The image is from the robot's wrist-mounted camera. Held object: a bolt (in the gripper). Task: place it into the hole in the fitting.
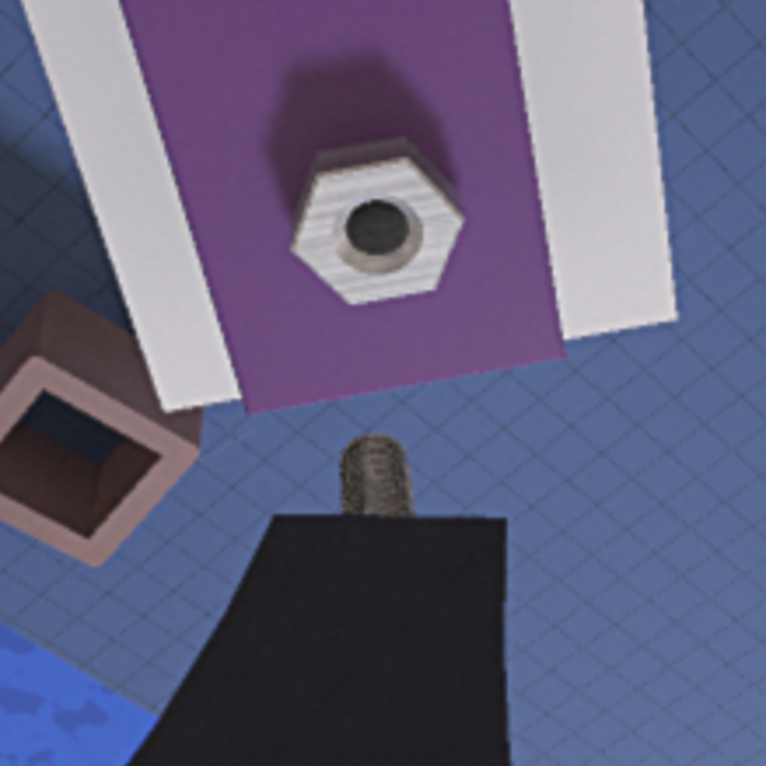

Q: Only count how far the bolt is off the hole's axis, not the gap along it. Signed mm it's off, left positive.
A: 1.4 mm
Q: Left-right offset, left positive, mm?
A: 1.4 mm
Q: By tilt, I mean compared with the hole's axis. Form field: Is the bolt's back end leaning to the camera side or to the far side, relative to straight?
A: The back end leans 11° to the camera side.
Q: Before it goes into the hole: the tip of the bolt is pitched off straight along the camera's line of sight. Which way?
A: Away from the lens
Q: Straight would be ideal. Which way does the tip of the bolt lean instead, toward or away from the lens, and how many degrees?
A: Away from the lens, 11°
